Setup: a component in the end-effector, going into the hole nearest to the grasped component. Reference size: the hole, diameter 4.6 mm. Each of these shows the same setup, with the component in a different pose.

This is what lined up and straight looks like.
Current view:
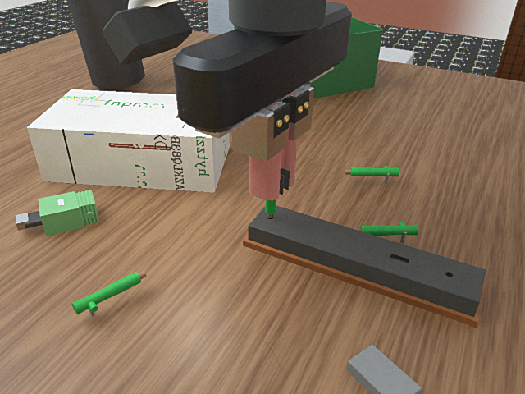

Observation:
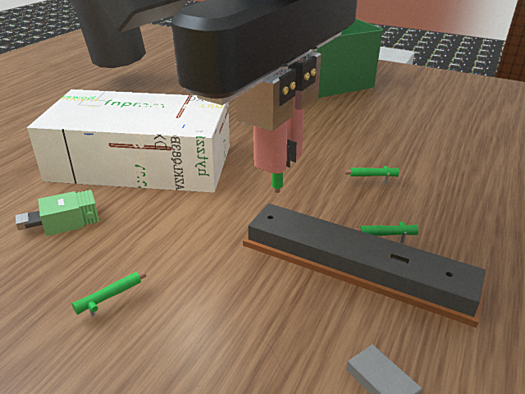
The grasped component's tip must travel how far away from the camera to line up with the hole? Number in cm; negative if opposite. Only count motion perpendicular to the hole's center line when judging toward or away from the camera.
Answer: -0.1
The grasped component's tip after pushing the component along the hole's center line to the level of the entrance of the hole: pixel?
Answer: [276, 217]
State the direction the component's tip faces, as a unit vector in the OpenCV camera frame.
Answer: [0.01, 0.81, 0.59]

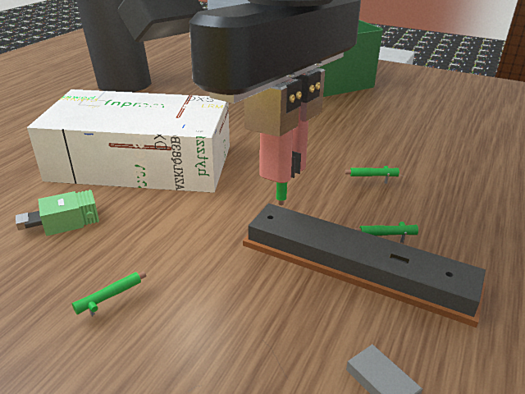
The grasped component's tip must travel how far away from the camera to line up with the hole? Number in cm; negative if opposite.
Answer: -0.2
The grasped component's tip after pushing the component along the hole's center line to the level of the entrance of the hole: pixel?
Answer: [280, 216]
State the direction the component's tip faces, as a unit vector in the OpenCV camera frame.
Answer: [-0.01, 0.88, 0.48]

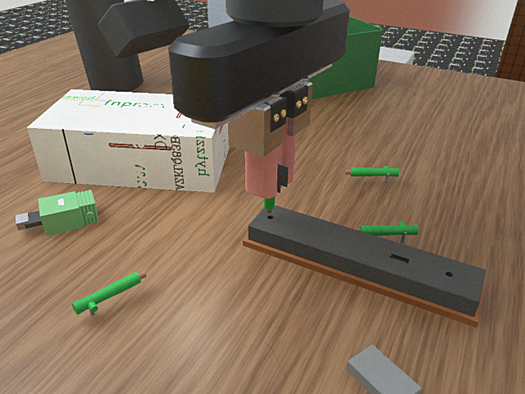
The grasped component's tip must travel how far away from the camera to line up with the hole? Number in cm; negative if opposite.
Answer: -0.1
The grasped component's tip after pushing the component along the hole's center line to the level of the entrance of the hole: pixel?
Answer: [268, 216]
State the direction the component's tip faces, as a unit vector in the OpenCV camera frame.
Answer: [-0.01, 0.75, 0.67]

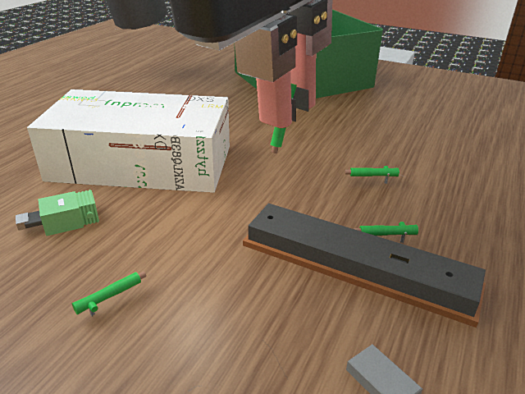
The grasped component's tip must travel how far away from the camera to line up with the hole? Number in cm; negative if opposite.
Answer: -0.2
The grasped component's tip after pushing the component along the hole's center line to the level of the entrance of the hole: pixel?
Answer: [272, 216]
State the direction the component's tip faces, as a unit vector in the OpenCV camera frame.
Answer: [-0.23, 0.93, 0.30]

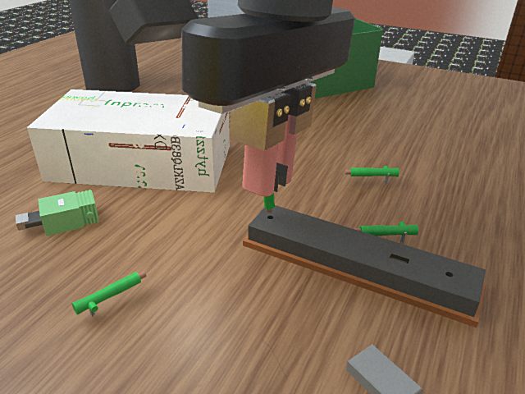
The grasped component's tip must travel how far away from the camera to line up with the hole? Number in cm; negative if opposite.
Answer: -0.1
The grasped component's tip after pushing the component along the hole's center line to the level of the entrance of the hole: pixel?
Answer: [269, 216]
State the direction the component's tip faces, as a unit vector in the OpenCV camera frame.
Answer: [0.06, 0.77, 0.64]

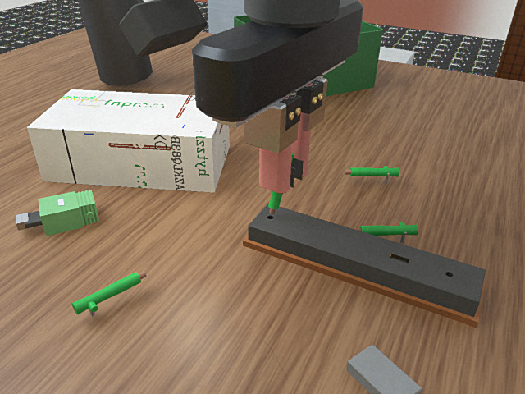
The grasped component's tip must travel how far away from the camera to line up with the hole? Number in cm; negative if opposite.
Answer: 0.1
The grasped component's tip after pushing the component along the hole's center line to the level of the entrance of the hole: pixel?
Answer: [271, 217]
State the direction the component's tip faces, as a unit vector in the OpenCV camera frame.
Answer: [-0.25, 0.90, 0.35]
